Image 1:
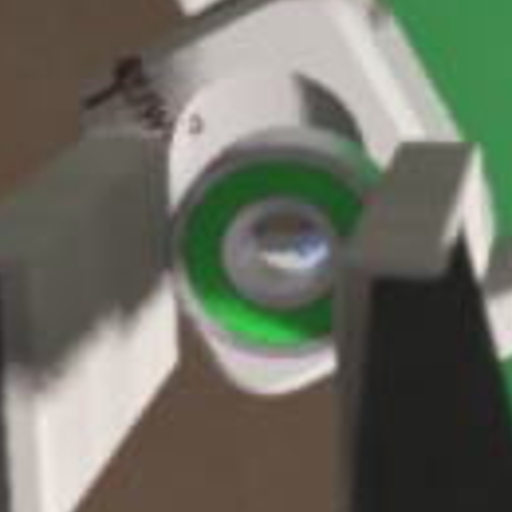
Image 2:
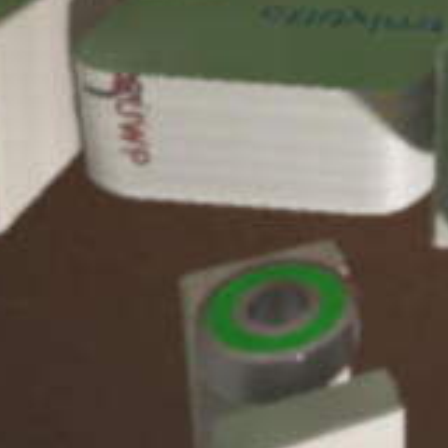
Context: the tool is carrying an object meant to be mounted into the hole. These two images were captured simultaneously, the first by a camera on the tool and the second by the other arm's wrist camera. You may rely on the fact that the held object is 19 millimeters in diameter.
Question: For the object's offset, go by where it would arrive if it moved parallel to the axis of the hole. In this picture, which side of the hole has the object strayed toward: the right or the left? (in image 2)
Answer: It has strayed toward the right.
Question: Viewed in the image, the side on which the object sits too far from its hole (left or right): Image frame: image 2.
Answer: Right
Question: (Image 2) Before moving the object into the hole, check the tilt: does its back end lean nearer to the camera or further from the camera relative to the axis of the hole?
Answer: Nearer
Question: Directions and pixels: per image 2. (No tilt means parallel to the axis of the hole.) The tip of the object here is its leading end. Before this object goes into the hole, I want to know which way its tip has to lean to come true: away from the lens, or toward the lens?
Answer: Toward the lens
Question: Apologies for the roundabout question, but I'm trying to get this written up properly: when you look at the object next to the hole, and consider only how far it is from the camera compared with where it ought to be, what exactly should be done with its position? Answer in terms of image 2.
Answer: Move it farther from the camera
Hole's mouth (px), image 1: (269, 162)
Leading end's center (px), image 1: (294, 230)
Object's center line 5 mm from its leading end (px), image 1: (285, 248)
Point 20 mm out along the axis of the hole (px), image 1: (218, 225)
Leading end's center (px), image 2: (277, 306)
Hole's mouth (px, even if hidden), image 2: (256, 136)
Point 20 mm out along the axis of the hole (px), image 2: (264, 272)
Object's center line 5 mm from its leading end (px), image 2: (279, 340)
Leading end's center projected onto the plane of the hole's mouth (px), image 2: (270, 165)
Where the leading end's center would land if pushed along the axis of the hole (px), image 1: (336, 166)
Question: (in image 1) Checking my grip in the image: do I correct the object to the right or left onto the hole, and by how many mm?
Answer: Left, 7 mm
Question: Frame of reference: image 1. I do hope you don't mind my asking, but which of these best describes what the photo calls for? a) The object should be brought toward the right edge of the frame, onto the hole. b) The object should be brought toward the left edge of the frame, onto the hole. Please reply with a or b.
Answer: b
